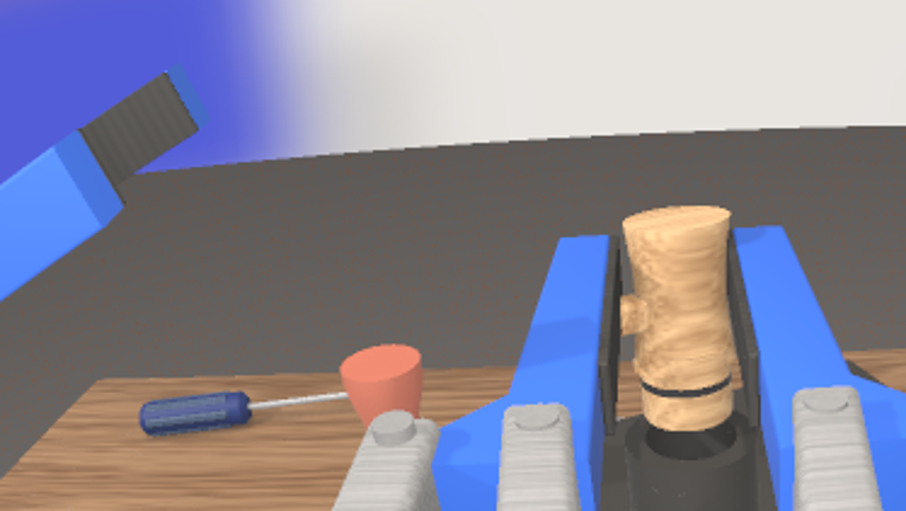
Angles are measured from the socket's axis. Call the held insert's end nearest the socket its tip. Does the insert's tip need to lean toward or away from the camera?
It needs to lean away from the camera.
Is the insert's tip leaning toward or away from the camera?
It's leaning toward the camera.
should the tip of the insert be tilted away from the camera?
yes
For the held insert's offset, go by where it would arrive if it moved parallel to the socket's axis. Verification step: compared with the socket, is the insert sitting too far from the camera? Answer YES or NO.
YES
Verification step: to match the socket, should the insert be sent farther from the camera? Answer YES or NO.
NO
